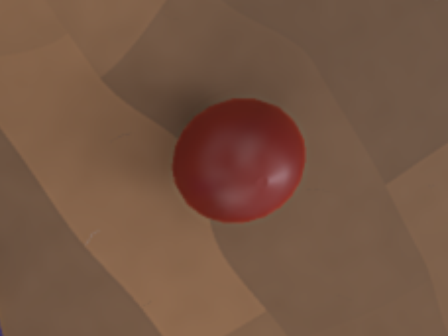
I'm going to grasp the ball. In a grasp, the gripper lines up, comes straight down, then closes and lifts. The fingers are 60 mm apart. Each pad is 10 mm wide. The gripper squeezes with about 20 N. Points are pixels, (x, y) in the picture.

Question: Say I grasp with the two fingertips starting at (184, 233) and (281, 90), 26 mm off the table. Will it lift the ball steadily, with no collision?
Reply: Yes
